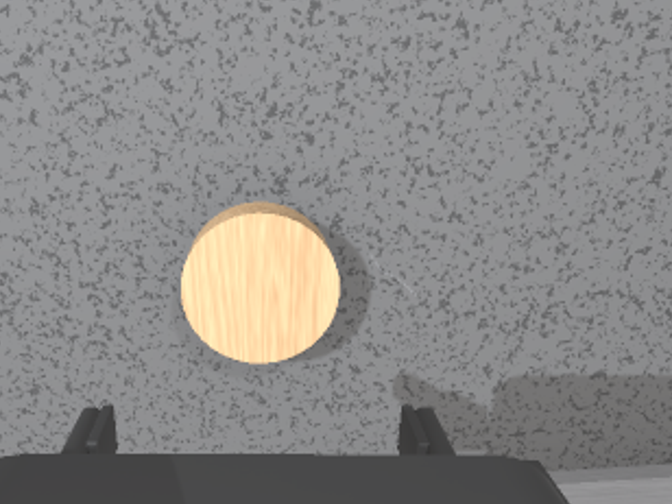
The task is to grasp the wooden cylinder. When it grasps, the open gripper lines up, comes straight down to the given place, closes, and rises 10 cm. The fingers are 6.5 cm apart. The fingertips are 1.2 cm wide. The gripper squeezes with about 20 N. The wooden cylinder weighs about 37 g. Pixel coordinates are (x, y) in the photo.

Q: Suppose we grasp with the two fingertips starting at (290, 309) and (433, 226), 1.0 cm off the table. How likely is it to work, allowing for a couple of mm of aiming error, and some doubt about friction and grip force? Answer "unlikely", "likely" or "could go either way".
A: unlikely
